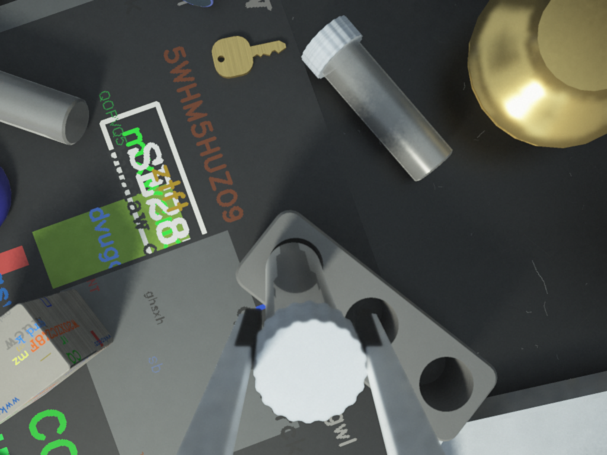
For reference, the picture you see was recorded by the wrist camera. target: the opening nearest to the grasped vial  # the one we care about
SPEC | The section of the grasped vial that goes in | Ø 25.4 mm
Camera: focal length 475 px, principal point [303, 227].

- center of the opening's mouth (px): [295, 265]
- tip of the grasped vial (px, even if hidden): [293, 268]
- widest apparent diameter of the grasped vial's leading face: 49 px
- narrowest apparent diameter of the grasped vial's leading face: 46 px
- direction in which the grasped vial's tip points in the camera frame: [-0.08, -0.23, 0.97]
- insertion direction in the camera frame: [-0.03, 0.01, 1.00]
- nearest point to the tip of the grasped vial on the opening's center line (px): [295, 265]
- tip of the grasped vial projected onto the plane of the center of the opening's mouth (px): [293, 267]

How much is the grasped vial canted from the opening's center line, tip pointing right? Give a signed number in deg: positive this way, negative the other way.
-3

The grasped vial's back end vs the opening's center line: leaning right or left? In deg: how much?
3 degrees right

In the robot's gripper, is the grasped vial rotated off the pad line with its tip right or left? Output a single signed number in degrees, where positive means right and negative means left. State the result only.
-4

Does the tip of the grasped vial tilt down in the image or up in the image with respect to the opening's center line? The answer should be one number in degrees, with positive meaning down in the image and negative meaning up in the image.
-14

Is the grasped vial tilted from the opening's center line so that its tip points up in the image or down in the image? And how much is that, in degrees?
14 degrees up
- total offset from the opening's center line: 1.6 mm
